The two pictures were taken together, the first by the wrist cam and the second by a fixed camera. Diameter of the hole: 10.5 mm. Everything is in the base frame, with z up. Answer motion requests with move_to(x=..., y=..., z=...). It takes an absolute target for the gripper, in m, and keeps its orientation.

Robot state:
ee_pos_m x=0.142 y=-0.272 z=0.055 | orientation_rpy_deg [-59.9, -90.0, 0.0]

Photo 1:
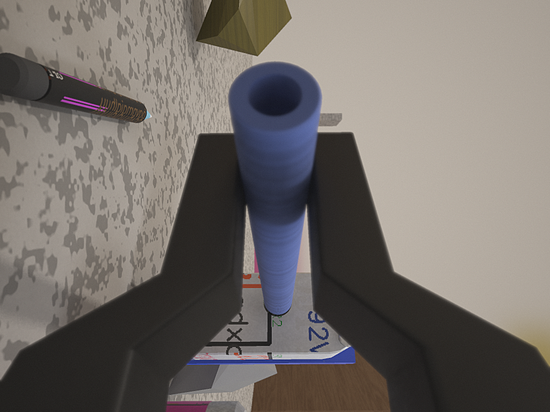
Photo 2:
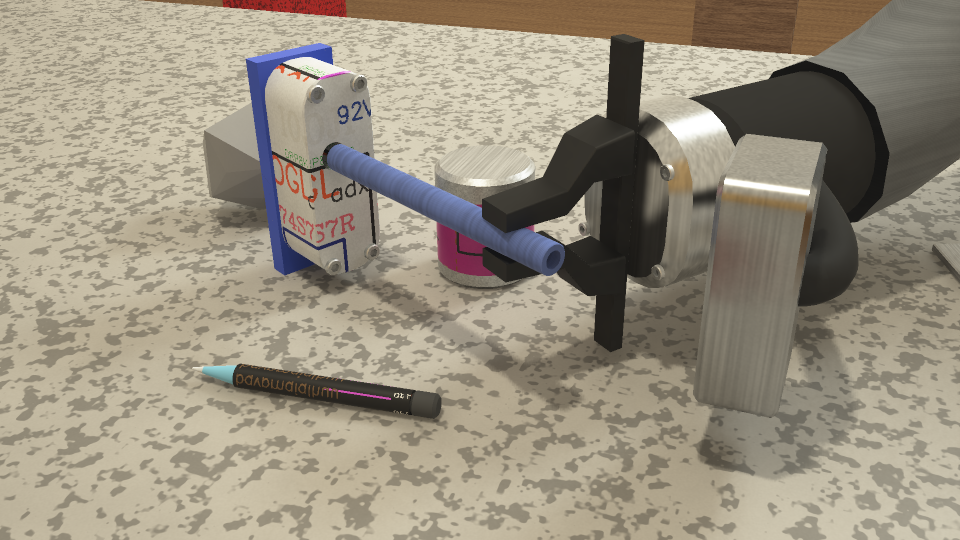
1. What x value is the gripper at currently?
0.142 m
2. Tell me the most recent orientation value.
[-59.9, -90.0, 0.0]
